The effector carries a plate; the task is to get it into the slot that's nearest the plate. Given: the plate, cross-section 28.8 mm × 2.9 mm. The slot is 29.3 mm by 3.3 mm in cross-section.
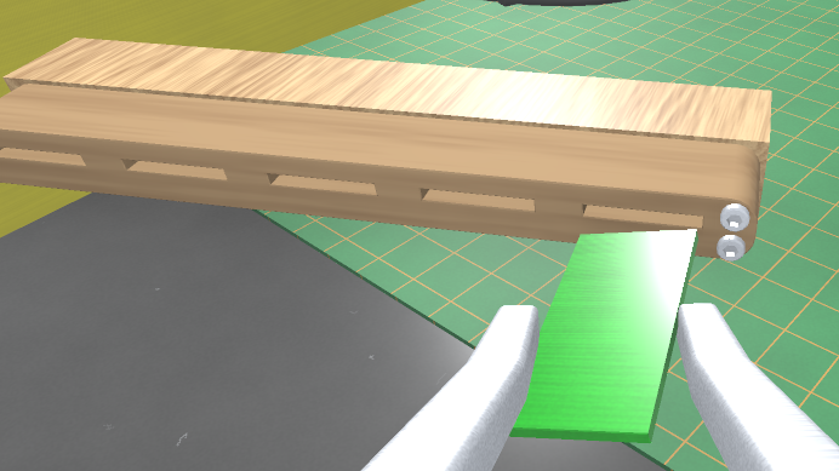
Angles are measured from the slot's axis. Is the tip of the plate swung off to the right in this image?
Yes.
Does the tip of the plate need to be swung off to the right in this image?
No.
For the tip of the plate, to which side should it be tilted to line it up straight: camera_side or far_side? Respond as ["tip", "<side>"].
["tip", "far_side"]
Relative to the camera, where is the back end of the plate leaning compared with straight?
Away from the camera
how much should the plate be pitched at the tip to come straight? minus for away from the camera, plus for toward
-3°
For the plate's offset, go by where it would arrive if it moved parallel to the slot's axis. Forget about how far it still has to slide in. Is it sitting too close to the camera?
No
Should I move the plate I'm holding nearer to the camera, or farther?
I should move it nearer.
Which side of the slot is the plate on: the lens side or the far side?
the far side
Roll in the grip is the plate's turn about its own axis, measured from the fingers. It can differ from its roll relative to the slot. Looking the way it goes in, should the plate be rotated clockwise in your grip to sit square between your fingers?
Yes
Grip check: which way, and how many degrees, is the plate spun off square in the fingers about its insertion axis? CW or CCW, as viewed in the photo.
CCW 13°
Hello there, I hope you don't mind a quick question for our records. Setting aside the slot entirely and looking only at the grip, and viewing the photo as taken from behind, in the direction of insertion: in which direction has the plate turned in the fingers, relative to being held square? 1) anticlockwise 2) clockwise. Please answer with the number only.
1
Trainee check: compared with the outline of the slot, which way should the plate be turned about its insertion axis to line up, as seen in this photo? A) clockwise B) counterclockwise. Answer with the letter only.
A
